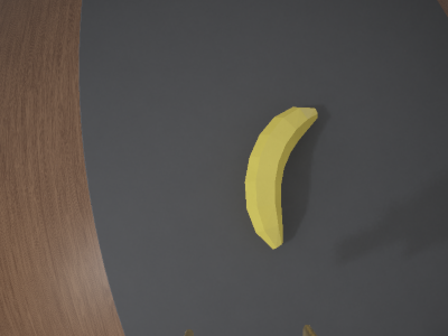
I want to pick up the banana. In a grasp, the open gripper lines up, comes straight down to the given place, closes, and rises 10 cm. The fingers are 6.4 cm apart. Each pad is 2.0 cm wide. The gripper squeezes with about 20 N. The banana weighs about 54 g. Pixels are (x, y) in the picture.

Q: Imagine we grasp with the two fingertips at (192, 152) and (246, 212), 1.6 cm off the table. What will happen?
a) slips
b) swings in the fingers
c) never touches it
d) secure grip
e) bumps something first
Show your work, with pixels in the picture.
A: Way in: a finger hits the banana at (257, 206).
Answer: e
